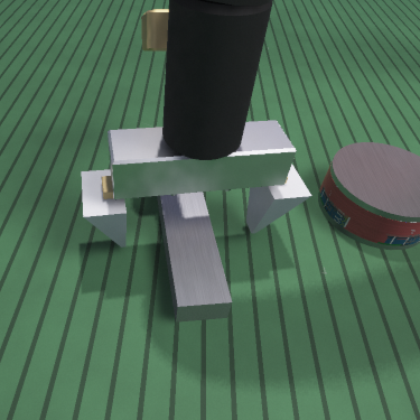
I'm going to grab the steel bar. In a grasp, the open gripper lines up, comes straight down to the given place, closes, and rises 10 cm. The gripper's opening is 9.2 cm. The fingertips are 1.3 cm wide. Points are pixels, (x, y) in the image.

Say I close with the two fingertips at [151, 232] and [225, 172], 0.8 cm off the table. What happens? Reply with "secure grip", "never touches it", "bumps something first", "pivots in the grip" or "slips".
pivots in the grip
